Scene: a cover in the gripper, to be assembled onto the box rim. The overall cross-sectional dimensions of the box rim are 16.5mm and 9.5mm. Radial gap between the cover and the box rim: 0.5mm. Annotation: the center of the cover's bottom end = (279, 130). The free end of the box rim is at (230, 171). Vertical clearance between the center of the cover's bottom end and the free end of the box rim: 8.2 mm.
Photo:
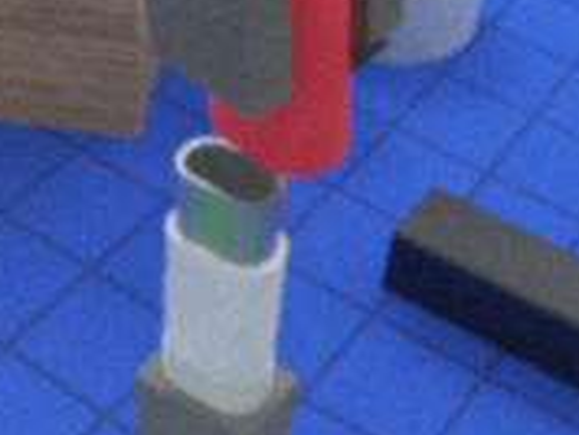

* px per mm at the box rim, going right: 7.0
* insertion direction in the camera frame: [-0.02, 0.75, 0.67]
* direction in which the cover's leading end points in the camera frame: [0.09, 0.74, 0.67]
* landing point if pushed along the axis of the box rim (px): (275, 173)
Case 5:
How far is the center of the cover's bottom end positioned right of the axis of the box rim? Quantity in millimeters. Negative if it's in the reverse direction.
6
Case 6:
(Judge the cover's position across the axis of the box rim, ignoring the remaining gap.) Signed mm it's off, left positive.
-6 mm
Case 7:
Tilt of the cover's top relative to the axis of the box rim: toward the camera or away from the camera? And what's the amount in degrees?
toward, 1°
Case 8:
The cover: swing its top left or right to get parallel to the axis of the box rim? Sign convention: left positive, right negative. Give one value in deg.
-6
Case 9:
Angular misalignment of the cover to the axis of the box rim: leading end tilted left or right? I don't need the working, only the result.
right
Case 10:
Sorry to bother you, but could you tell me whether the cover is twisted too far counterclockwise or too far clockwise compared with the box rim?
Clockwise
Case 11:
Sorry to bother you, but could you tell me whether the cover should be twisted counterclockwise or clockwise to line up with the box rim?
Counterclockwise
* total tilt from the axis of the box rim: 6°
